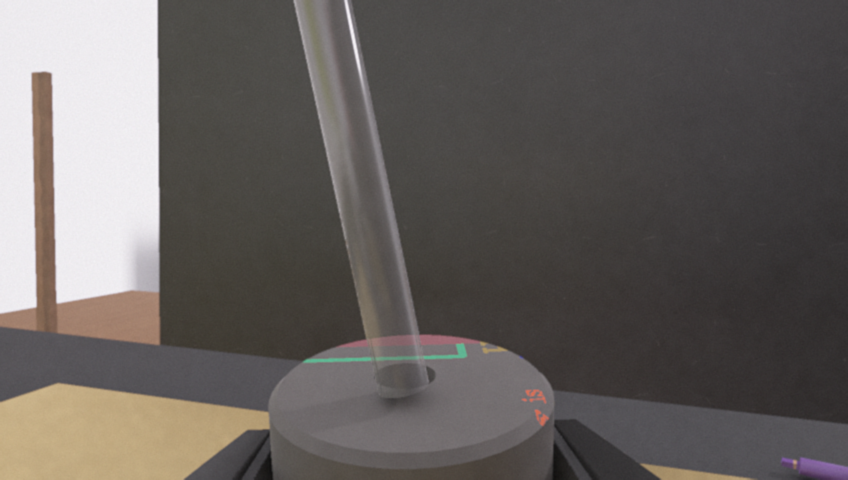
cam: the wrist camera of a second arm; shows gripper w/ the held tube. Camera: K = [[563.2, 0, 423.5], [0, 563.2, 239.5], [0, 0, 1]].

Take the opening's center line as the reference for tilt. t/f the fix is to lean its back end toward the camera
true
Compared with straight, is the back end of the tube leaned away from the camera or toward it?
Away from the camera
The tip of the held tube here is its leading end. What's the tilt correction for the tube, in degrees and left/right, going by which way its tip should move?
10° left
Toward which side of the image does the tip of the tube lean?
Right
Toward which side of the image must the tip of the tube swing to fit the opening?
Left
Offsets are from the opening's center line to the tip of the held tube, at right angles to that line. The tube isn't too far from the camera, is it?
No, it isn't.
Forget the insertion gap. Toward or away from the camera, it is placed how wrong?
Too much toward the camera
